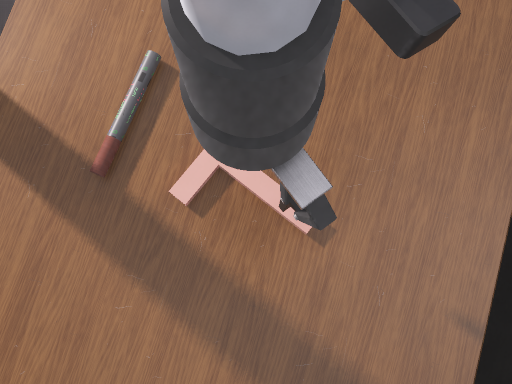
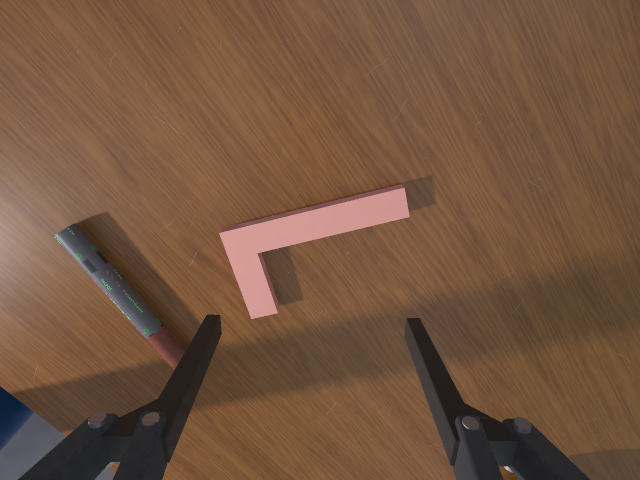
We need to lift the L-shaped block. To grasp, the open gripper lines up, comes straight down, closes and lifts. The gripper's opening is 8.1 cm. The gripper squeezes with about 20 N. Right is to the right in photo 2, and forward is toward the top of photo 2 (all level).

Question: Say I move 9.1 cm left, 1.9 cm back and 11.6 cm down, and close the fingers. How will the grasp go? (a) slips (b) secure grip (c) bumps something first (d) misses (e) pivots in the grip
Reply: c

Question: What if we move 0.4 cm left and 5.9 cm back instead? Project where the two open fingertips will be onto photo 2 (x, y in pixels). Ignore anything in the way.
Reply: (224, 425) and (387, 427)

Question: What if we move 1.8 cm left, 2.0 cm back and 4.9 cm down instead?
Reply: (213, 306) and (353, 308)

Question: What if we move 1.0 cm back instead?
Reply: (223, 343) and (403, 346)

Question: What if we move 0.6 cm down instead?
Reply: (224, 317) and (402, 320)

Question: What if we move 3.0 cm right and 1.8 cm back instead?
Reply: (290, 358) and (466, 361)

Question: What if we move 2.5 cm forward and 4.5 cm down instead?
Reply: (236, 235) and (390, 238)

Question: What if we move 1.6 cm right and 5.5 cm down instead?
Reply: (272, 269) and (412, 272)

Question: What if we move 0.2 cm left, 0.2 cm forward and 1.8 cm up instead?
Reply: (204, 346) and (410, 349)
